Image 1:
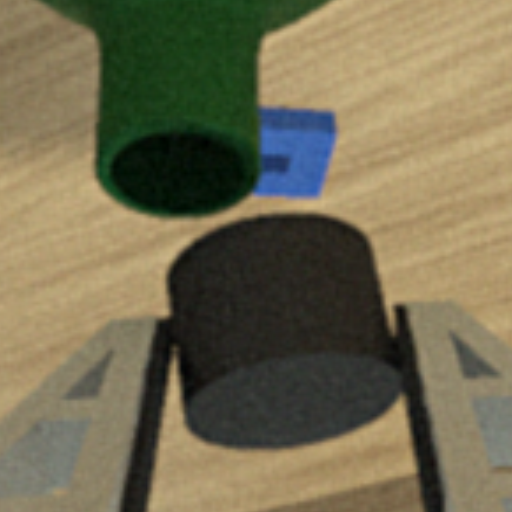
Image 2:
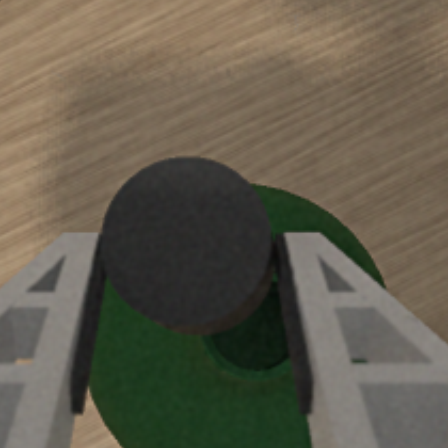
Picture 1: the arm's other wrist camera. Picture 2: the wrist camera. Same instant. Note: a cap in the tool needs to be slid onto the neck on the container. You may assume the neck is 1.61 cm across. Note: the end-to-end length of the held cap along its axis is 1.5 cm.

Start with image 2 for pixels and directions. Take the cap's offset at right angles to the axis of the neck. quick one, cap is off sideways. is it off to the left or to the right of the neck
to the left

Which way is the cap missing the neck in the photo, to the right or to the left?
It's missing it to the left.

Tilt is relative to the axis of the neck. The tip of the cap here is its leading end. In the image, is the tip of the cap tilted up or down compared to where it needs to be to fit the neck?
down

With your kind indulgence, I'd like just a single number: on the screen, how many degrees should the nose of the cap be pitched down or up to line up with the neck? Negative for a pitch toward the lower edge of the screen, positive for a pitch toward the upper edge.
+2°

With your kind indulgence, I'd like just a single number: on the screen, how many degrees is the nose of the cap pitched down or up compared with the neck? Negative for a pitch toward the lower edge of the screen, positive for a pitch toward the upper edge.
-2°

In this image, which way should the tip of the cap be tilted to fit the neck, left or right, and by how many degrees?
Left, 7 degrees

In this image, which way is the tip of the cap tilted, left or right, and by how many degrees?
Right, 7 degrees

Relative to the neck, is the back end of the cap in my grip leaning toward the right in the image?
No

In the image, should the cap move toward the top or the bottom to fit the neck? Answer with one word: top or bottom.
bottom

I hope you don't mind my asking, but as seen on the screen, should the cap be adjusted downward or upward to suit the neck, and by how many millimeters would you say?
Downward, 8 mm

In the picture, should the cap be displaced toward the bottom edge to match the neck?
Yes
